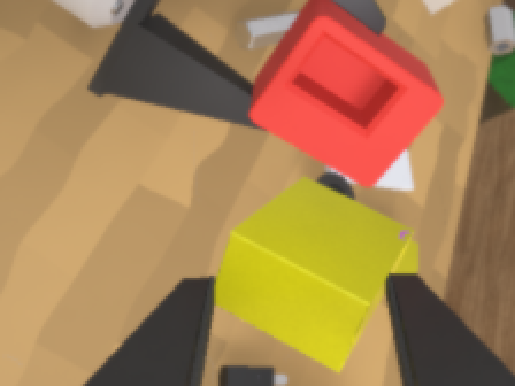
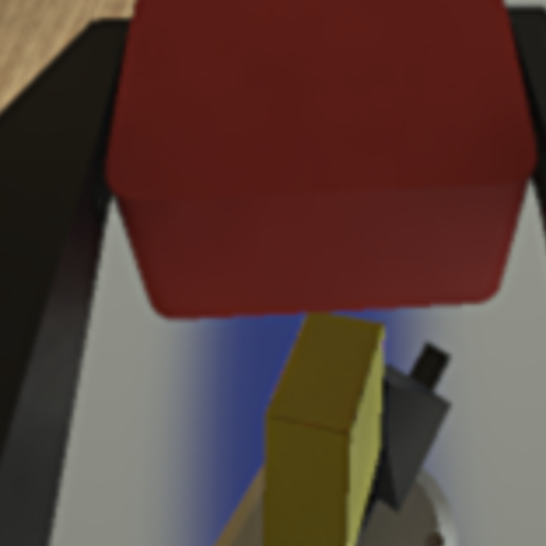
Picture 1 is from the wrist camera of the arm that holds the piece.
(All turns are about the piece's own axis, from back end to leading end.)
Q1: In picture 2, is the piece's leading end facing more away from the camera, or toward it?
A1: Toward

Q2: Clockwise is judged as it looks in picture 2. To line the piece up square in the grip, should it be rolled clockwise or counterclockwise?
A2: Clockwise

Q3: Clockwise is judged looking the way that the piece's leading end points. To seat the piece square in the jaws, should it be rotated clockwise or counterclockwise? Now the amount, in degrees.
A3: 20° counterclockwise
